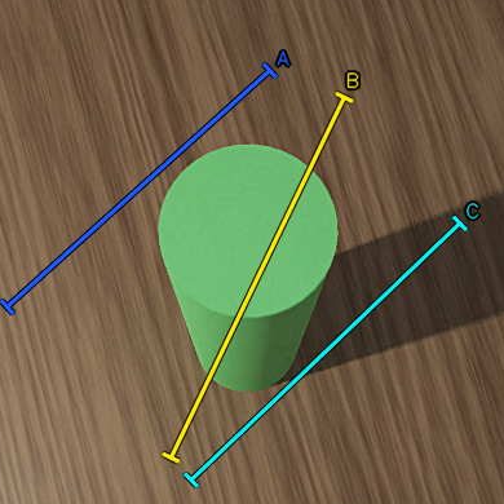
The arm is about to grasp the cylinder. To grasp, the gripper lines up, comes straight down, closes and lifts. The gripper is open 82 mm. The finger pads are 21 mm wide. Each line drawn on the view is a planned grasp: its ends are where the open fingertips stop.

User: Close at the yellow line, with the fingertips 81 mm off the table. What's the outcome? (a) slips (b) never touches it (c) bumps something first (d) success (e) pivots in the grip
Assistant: d
